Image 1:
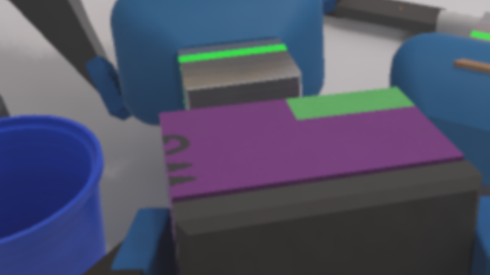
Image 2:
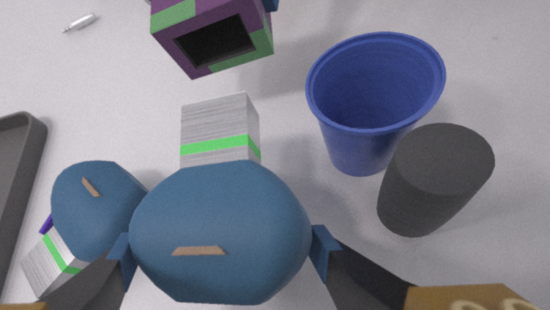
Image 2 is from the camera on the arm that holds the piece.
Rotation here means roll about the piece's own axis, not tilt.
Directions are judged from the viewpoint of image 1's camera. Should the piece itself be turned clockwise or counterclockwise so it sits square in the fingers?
counterclockwise
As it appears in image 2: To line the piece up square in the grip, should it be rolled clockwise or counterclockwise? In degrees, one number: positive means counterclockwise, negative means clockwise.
-22
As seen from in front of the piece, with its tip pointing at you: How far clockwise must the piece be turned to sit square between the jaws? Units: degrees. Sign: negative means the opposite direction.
-22
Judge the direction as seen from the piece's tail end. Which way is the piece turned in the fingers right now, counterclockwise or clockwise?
counterclockwise
